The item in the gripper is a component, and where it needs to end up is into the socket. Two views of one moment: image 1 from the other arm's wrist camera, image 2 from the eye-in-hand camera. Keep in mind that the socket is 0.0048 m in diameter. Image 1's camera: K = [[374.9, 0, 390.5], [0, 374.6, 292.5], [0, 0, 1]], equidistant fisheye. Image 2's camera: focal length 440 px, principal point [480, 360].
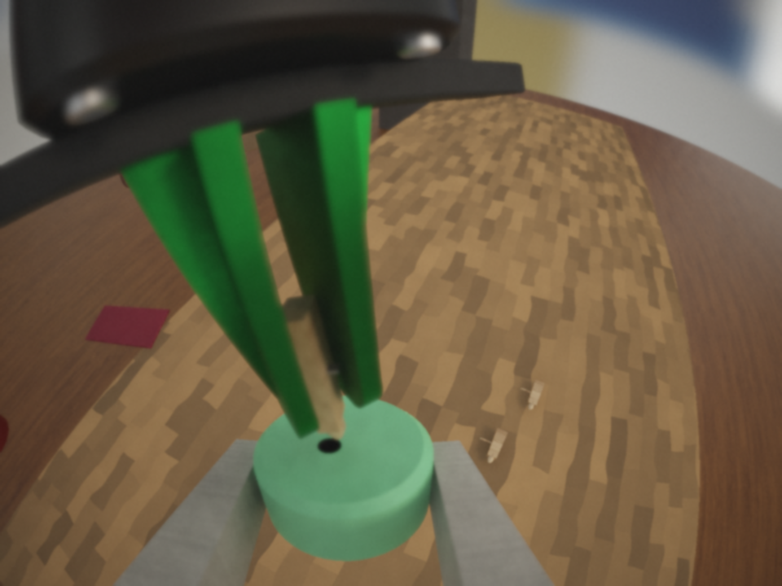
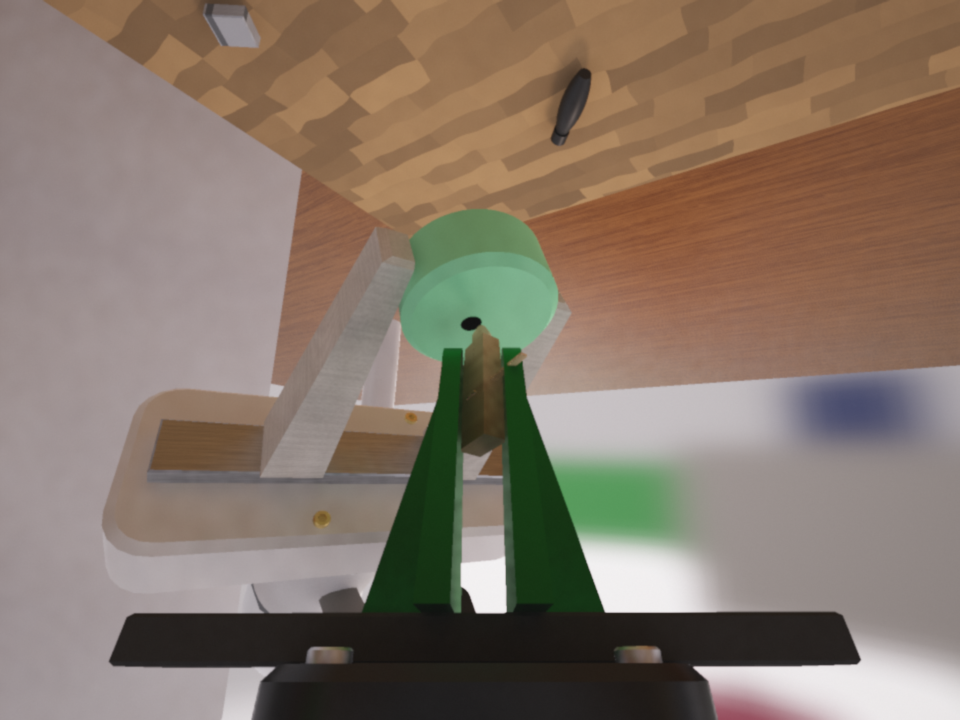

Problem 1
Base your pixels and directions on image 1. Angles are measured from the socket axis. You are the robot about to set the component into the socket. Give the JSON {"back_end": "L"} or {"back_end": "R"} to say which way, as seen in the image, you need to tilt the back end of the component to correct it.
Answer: {"back_end": "R"}
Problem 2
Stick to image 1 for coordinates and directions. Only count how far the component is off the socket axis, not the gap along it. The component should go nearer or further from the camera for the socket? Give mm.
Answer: Nearer, 0.7 mm.
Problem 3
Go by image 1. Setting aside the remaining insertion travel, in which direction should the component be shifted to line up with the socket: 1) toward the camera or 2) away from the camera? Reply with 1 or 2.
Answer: 1
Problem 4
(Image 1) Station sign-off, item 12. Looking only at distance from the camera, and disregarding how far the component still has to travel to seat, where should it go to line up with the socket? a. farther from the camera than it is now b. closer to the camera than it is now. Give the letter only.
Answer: b
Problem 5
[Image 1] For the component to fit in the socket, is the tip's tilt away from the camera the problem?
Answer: Yes
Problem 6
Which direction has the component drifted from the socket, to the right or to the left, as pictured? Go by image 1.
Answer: It has drifted to the right.
